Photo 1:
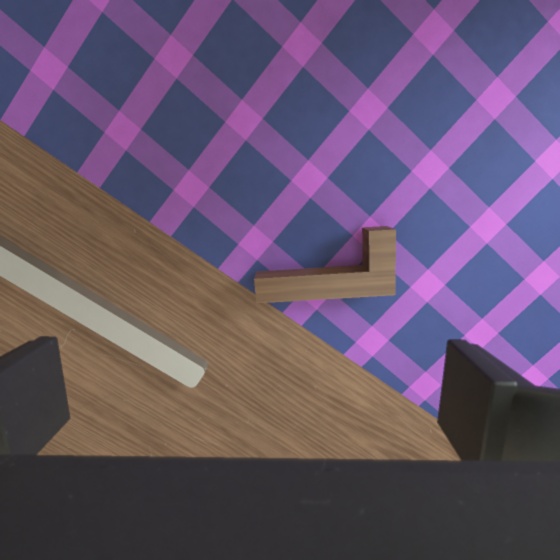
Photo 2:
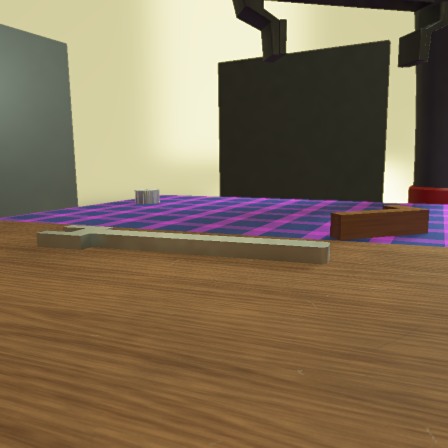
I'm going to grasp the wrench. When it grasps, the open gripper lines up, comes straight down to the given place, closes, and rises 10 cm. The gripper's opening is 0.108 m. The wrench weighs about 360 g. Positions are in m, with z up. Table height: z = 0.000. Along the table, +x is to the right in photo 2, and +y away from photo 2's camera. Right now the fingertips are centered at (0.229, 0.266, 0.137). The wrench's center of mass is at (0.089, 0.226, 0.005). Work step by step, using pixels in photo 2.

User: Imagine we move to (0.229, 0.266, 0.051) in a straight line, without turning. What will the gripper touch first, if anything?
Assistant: Path of the gripper's tip: (346, 61) to (342, 173)
Height above the table: 0.137 m to 0.051 m
Nothing is in the way.
Answer: Nothing
